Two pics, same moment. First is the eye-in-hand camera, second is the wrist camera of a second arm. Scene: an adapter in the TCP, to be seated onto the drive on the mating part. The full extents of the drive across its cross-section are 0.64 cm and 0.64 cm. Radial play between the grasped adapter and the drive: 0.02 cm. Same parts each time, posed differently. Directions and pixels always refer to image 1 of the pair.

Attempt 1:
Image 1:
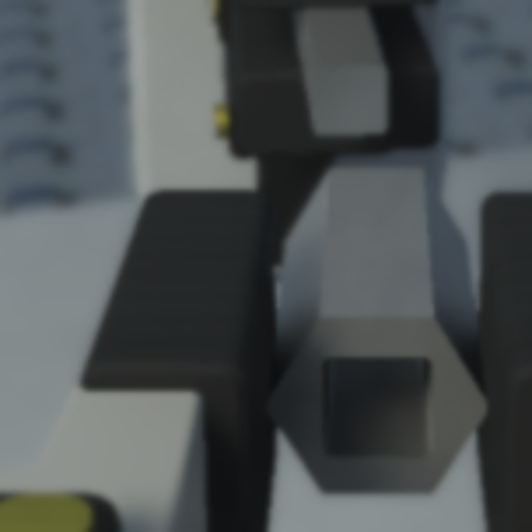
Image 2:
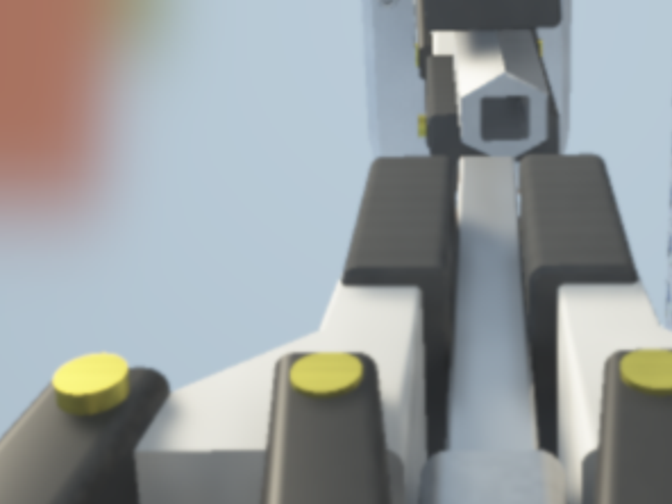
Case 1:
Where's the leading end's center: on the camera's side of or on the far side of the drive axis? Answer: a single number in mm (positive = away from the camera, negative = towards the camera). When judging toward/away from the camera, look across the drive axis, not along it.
2.4
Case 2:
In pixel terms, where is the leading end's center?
(376, 240)
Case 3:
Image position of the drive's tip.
(350, 100)
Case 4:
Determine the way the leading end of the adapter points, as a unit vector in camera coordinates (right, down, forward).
[0.02, -0.22, 0.98]

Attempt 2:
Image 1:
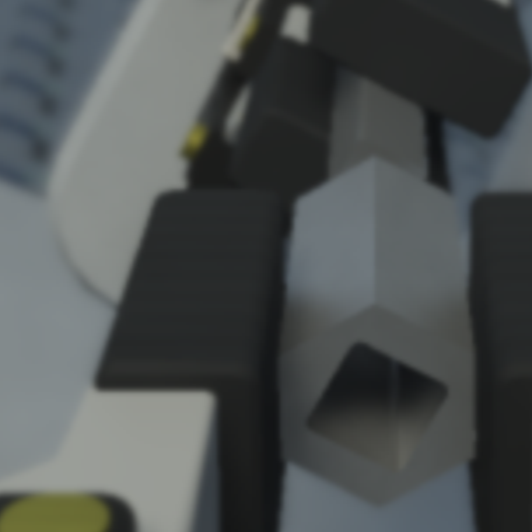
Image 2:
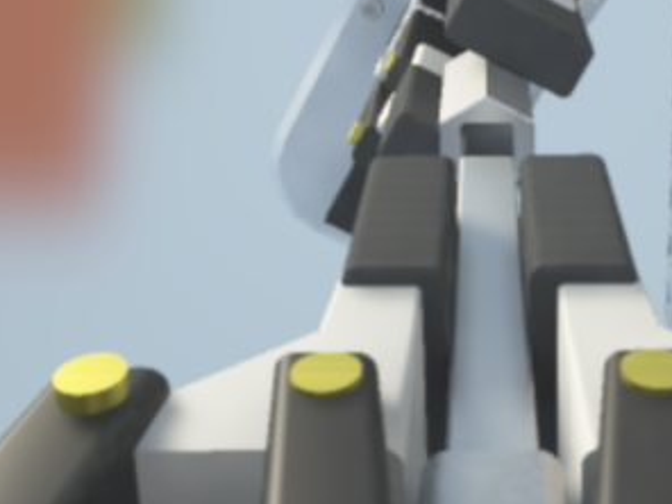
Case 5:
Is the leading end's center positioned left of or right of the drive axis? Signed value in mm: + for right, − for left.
0.0
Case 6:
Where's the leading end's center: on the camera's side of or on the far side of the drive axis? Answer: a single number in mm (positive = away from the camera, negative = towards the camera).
0.0
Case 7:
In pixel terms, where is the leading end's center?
(377, 240)
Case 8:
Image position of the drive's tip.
(376, 186)
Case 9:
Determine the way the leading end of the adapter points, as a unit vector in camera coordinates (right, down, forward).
[0.02, -0.22, 0.98]

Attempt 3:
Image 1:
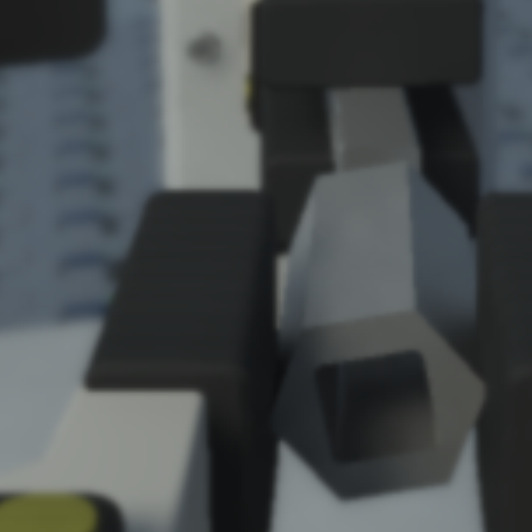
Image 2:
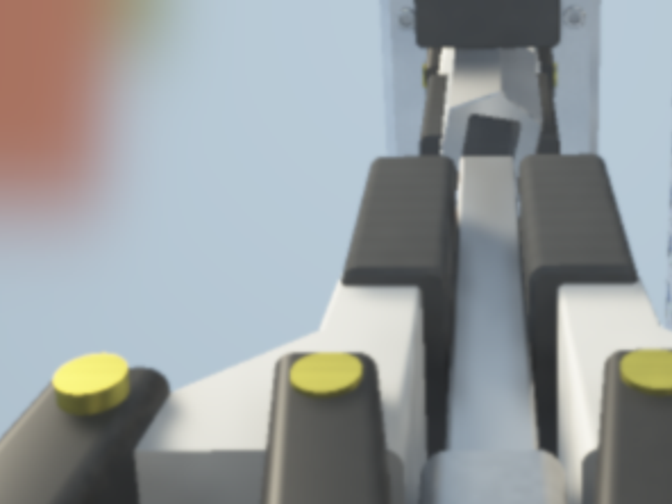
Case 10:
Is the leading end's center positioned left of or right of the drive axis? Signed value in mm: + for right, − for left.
-1.2
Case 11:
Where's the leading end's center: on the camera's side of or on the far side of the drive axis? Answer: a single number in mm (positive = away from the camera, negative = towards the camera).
0.3
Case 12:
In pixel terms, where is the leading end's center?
(377, 240)
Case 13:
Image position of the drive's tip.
(381, 183)
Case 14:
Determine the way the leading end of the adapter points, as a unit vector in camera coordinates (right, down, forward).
[0.02, -0.22, 0.98]
